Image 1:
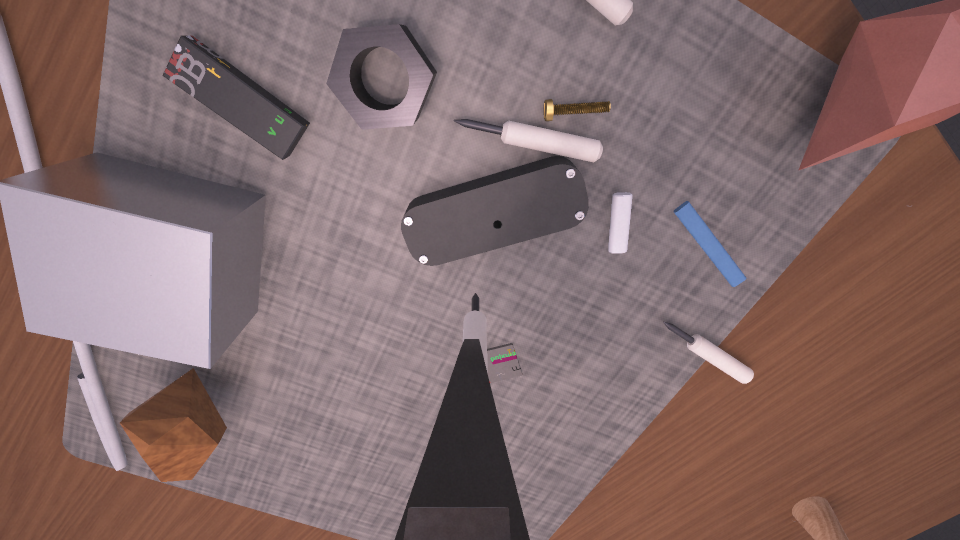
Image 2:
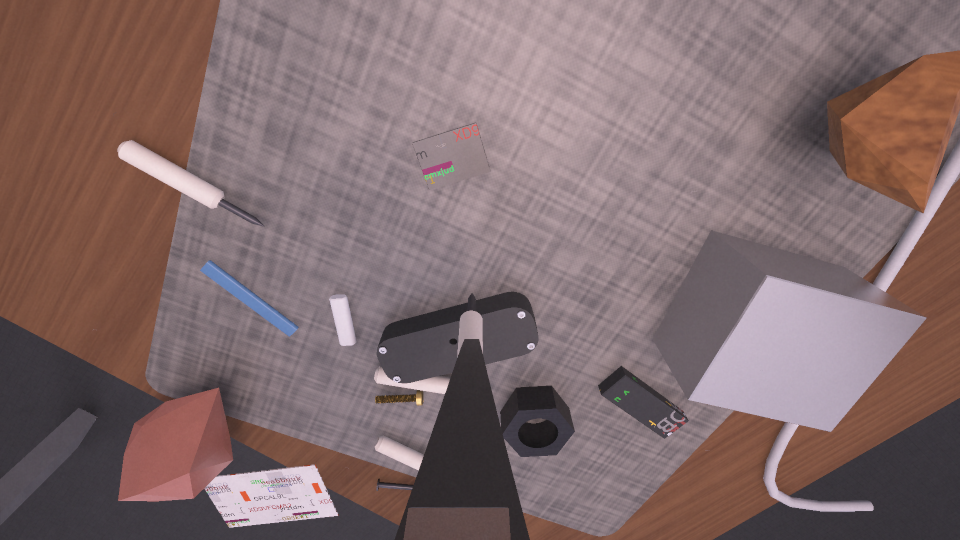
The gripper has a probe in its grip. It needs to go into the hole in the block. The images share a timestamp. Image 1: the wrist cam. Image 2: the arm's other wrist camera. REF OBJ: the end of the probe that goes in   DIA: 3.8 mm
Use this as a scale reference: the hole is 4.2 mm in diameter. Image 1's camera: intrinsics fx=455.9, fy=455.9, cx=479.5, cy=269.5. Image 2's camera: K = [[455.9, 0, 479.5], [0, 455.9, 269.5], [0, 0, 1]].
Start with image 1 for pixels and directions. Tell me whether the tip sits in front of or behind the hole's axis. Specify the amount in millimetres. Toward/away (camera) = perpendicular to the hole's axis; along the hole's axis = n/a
Behind, 33.8 mm

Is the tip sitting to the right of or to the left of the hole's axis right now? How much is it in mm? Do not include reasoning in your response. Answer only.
Left, 11.8 mm

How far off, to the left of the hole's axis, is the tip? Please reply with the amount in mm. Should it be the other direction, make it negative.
11.8
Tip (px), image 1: (475, 293)
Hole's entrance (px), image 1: (497, 224)
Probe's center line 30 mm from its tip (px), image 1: (475, 326)
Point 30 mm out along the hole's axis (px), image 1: (500, 250)
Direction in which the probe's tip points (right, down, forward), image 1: [0.00, -0.45, 0.89]
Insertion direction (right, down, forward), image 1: [0.00, -0.45, 0.89]
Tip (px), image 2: (472, 293)
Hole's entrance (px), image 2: (453, 341)
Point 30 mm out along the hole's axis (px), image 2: (450, 377)
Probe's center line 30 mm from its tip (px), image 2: (471, 326)
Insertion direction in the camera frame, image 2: [0.00, -0.45, 0.89]
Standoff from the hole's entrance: 6.6 mm
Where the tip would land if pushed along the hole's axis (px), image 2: (472, 287)
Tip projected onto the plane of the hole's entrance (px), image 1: (475, 287)

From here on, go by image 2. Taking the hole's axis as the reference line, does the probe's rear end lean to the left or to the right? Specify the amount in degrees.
0°
